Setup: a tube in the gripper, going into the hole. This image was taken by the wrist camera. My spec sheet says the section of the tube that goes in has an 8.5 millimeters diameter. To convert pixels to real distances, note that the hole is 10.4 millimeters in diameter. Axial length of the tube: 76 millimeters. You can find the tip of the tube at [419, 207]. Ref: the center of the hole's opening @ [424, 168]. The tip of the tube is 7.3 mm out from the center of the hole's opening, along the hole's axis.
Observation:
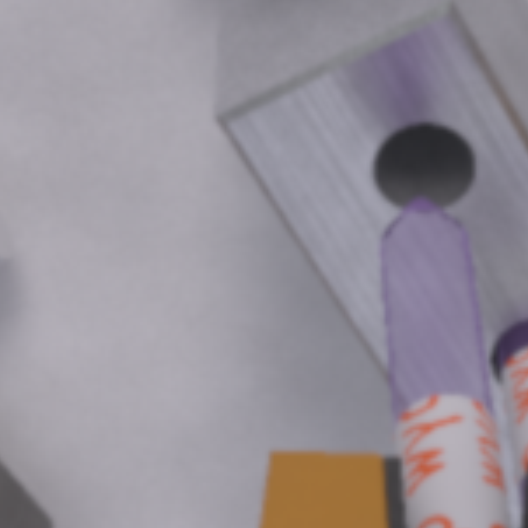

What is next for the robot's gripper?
Move the tube 0.08 cm right. Then slide it straight in.
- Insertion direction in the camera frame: [0.02, -0.52, 0.86]
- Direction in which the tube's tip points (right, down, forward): [0.02, -0.52, 0.86]
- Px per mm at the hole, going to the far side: 8.7
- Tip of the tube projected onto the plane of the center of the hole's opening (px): [415, 169]
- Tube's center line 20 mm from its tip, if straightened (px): [432, 321]
